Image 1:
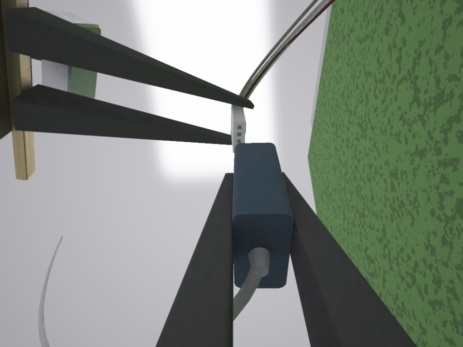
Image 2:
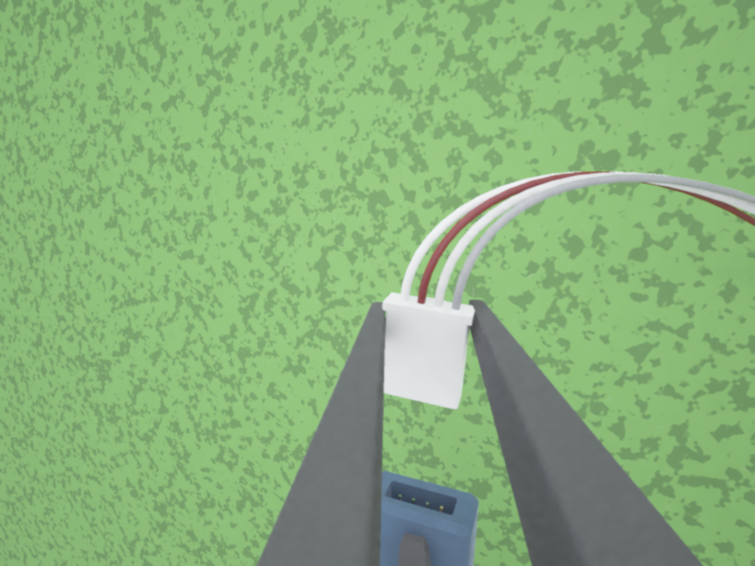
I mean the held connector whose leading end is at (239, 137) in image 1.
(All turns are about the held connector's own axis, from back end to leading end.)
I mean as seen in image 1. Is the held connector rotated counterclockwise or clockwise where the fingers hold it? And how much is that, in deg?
16.5° counterclockwise
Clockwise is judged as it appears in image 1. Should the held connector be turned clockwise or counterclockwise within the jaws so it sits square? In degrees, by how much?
16.5° clockwise
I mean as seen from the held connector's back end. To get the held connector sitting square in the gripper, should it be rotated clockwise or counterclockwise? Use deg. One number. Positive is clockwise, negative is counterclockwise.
-16.5
